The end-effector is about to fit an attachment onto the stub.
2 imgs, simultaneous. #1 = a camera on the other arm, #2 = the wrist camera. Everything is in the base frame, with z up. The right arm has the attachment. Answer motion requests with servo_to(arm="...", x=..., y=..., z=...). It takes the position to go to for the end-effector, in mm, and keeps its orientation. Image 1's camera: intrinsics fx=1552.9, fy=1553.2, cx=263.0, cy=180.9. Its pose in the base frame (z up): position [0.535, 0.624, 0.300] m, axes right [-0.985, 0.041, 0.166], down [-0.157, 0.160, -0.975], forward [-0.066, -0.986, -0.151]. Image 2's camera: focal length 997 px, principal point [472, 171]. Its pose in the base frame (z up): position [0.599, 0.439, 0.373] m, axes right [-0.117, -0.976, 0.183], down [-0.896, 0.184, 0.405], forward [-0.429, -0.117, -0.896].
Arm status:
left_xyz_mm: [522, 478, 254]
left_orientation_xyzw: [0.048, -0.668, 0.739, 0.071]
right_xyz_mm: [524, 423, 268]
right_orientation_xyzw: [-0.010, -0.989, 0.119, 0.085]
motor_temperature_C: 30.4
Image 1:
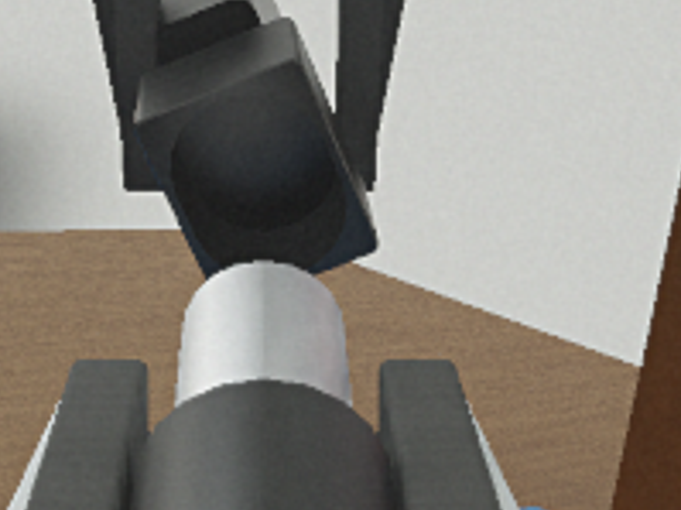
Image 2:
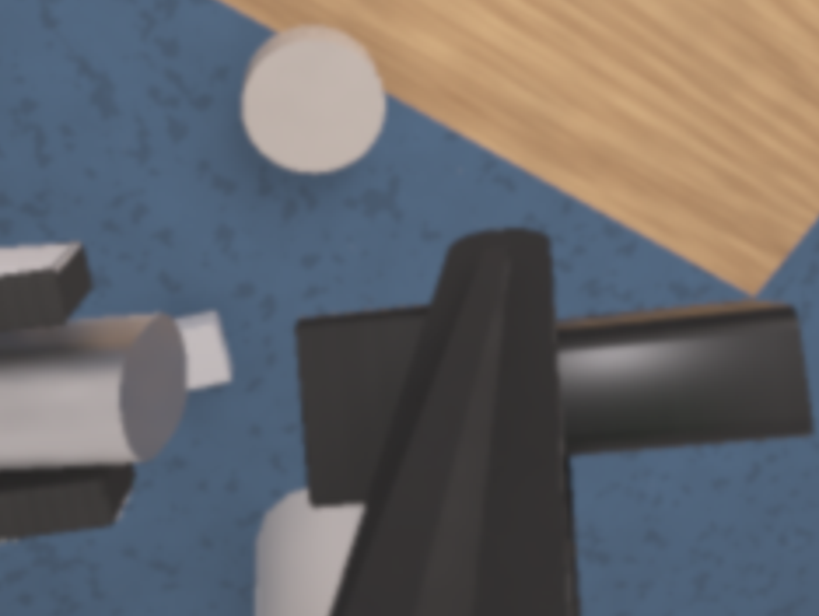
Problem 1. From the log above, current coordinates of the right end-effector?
[524, 423, 268]
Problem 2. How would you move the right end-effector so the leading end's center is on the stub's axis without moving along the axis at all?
servo_to(arm="right", x=522, y=421, z=260)
